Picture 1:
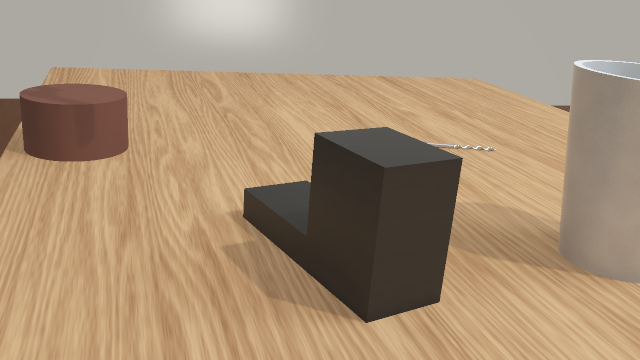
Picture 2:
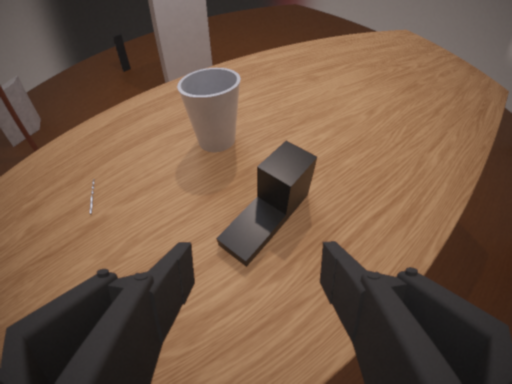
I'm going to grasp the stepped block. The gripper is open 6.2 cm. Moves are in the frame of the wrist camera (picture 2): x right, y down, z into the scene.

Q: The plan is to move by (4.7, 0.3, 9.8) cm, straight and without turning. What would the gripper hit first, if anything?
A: Nothing

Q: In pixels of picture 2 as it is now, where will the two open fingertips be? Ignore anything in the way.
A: (275, 235) and (344, 233)

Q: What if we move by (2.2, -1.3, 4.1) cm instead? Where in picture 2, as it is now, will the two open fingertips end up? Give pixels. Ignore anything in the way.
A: (241, 226) and (337, 225)

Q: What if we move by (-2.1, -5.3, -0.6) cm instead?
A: (146, 152) and (279, 149)

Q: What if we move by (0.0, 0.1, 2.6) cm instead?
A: (203, 252) and (309, 252)

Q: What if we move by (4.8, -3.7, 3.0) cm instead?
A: (286, 187) and (382, 187)

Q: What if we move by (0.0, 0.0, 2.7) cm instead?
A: (204, 250) and (309, 250)

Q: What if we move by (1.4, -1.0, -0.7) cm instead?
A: (218, 247) and (353, 244)

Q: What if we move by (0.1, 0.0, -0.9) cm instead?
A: (191, 268) and (328, 267)
